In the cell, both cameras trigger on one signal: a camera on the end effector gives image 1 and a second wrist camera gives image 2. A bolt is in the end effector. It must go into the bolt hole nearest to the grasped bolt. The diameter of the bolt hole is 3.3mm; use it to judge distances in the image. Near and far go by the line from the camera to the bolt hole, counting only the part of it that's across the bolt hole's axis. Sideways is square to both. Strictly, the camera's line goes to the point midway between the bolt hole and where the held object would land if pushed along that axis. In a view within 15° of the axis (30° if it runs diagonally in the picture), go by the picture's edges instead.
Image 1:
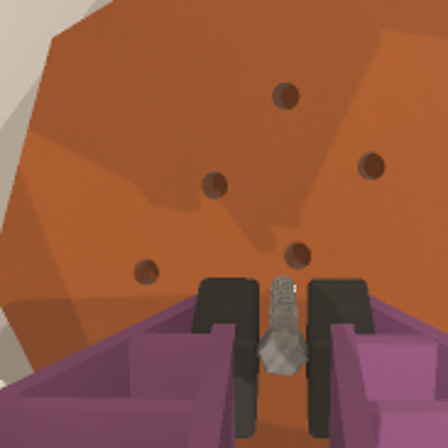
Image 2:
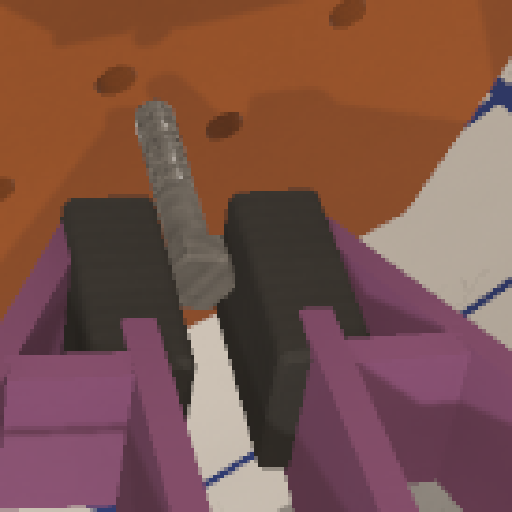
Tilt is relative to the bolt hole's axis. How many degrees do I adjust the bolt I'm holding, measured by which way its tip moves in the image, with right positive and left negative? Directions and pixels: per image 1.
12°
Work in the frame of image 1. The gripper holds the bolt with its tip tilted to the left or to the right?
The tip is tilted to the left.
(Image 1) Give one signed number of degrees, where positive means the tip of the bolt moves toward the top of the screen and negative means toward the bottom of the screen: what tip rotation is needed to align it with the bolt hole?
-14
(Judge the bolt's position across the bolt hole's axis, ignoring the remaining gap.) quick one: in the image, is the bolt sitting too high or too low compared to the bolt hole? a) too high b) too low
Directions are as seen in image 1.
b
